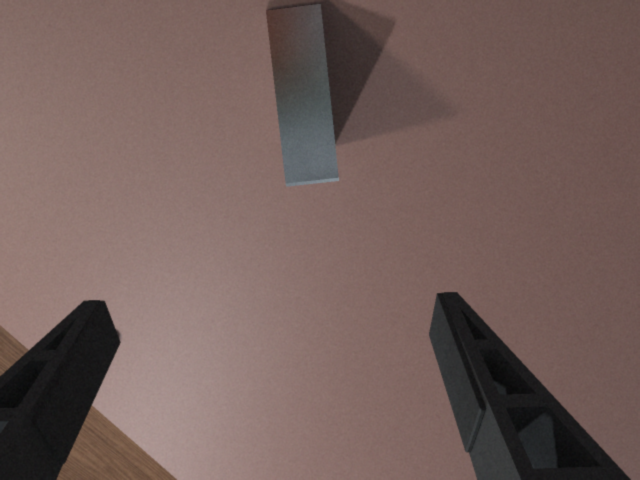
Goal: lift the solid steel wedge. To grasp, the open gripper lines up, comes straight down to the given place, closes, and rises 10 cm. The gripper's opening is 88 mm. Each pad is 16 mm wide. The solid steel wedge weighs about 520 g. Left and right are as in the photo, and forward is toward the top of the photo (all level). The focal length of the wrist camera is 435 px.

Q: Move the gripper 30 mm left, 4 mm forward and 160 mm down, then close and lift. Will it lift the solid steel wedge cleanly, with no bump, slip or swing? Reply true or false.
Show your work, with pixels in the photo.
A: Open fingertips: (161, 116) and (315, 113)
Their height above the table: 22 mm
Way in: a finger hits the solid steel wedge at (325, 137).
Answer: false

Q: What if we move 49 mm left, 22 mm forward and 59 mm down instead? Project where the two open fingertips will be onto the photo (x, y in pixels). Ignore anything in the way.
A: (17, 160) and (265, 156)

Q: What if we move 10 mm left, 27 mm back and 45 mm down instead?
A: (147, 290) and (370, 285)

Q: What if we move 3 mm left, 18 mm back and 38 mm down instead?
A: (155, 281) and (392, 276)

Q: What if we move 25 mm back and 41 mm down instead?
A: (171, 291) and (398, 286)
